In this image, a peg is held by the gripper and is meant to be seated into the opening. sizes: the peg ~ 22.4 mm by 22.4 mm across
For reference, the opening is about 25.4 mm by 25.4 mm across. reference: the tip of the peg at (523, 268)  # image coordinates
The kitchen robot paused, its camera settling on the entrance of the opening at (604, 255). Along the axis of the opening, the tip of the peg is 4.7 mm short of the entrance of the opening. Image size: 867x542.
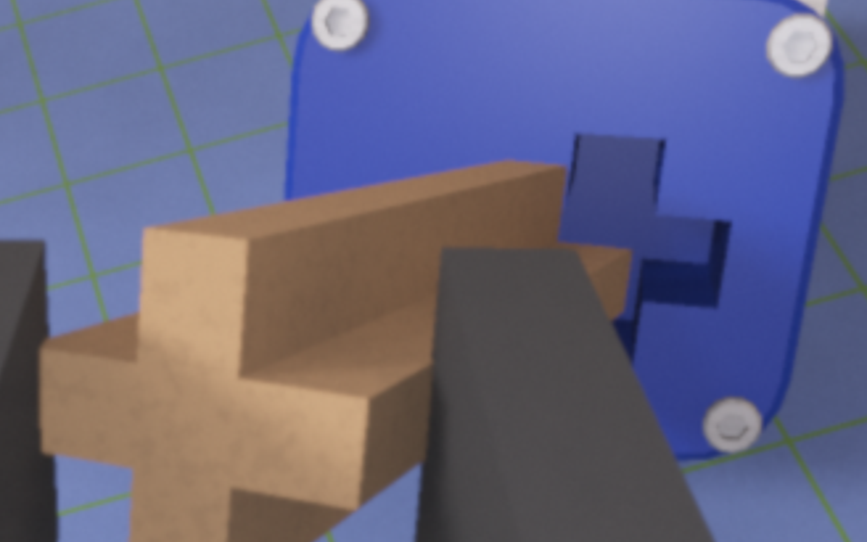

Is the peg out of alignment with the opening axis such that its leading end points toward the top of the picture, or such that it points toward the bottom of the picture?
down
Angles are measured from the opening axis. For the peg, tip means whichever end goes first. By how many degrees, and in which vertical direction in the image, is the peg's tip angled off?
4° down
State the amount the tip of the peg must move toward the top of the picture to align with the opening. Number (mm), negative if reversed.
1
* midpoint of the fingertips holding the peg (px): (239, 393)
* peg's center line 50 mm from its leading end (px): (380, 334)
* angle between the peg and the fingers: 27 deg
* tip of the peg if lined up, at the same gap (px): (603, 262)
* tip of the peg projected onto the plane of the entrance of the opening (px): (526, 261)
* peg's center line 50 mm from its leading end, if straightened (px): (481, 381)
